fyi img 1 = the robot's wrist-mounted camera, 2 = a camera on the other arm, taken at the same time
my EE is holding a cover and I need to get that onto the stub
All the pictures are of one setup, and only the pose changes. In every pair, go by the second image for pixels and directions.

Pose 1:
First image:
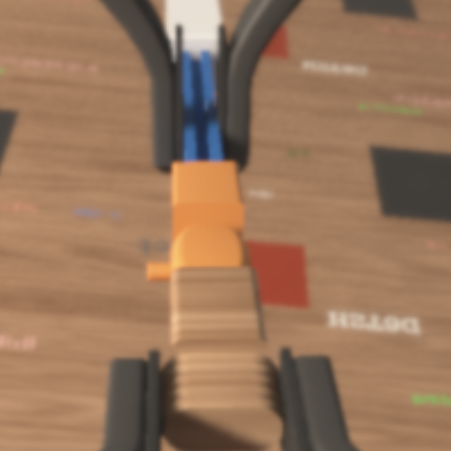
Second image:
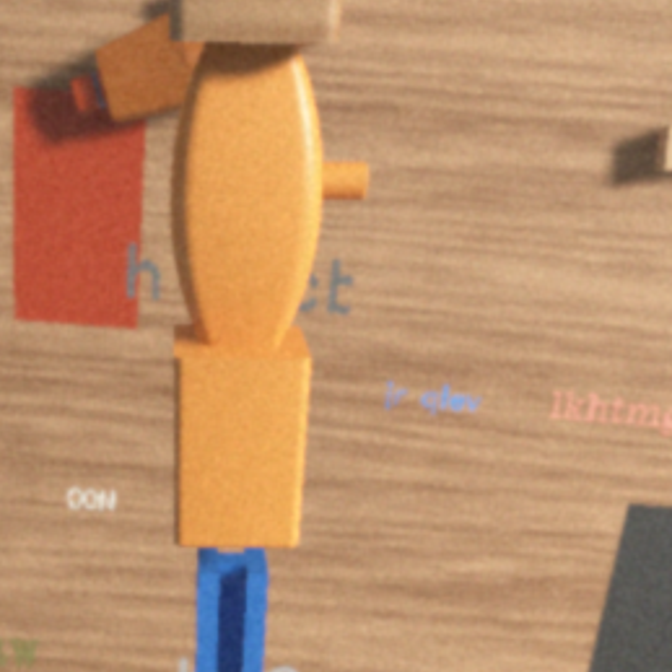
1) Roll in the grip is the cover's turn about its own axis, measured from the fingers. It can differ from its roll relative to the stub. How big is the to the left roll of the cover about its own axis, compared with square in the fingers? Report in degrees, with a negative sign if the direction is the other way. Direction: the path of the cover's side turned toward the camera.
0
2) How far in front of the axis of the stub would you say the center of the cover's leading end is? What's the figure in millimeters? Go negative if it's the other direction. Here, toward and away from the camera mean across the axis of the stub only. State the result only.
0
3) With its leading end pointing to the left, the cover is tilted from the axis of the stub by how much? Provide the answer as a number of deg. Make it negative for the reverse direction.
0
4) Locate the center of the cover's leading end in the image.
(233, 524)
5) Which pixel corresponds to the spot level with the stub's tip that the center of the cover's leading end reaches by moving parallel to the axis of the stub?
(231, 558)

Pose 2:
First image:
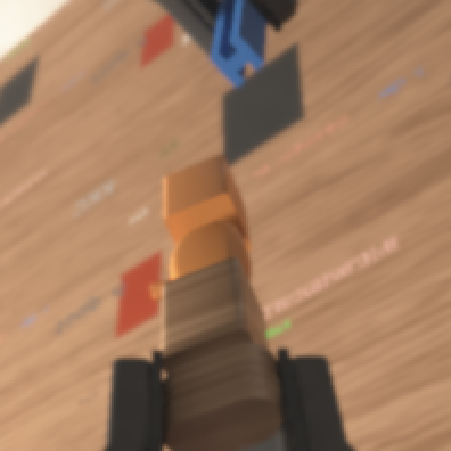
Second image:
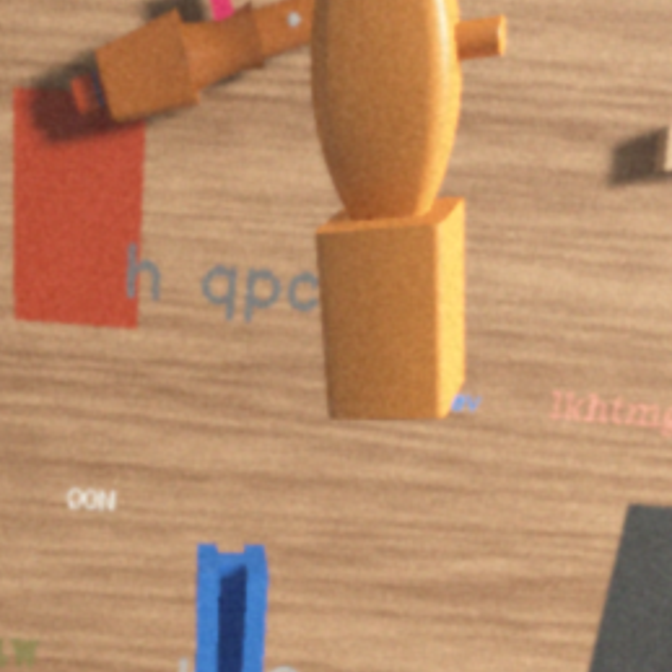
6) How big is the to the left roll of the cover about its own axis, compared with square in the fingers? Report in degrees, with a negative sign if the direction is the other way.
-23
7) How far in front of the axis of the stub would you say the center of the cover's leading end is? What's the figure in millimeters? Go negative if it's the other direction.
-12
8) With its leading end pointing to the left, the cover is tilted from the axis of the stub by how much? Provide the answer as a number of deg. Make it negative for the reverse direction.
-9
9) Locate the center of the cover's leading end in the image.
(396, 400)
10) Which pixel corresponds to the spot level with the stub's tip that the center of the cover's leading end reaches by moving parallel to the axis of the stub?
(382, 518)
